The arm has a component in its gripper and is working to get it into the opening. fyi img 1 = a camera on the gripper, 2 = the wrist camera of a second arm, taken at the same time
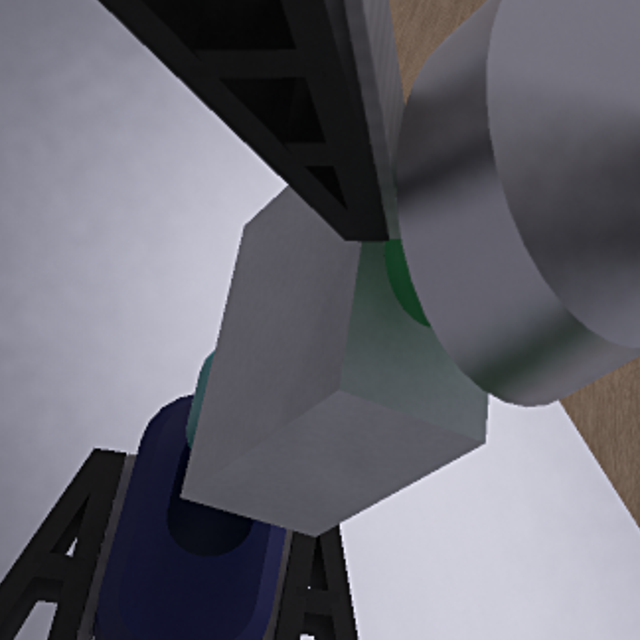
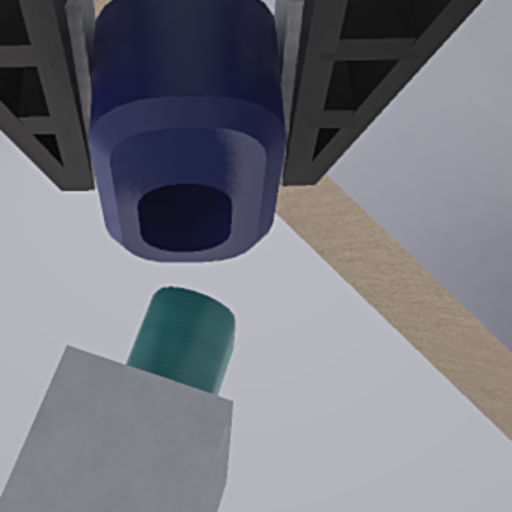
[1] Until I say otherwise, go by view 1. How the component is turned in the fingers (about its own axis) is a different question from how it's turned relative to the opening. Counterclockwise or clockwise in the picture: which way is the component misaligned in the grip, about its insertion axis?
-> clockwise
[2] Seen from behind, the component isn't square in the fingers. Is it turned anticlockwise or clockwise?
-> clockwise
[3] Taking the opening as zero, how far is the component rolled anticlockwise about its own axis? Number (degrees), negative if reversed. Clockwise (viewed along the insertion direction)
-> 0
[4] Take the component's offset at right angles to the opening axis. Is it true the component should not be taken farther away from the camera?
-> Yes
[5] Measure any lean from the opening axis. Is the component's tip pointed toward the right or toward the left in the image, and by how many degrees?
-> Toward the left, 20°
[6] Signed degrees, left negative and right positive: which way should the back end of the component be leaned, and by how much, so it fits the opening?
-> -20°
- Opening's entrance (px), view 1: (216, 488)
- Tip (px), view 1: (228, 410)
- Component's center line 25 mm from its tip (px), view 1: (336, 330)
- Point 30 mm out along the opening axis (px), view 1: (249, 378)
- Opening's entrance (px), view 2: (185, 220)
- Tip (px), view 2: (196, 317)
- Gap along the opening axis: 0.0090 m
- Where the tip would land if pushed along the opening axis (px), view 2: (194, 243)
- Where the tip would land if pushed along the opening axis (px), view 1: (219, 441)
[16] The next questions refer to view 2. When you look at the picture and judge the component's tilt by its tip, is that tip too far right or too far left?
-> The tip is too far right.
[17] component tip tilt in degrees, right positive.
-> 20
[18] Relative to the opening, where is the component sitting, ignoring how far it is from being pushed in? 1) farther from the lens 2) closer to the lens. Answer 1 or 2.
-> 1
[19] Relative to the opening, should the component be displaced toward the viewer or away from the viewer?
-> Toward the viewer
